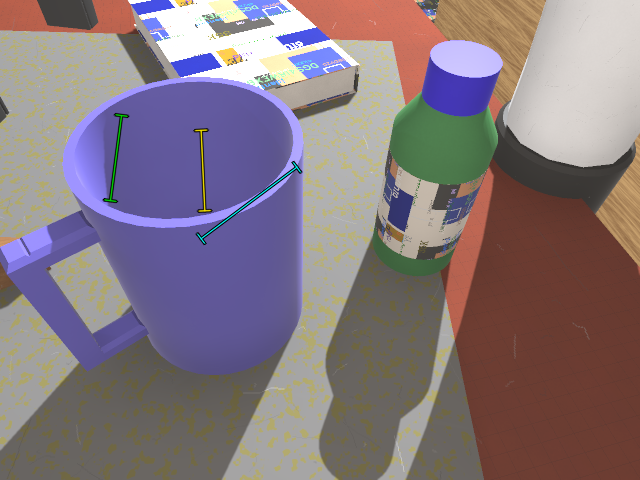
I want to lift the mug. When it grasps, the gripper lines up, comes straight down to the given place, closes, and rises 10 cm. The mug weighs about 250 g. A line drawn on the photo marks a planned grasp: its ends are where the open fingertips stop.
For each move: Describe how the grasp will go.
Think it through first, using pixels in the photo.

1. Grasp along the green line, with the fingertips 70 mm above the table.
Open fingertips: [121, 115] and [110, 200]
Way in: a finger hits the mug at [82, 134].
Answer: A finger hits the mug on the way in.
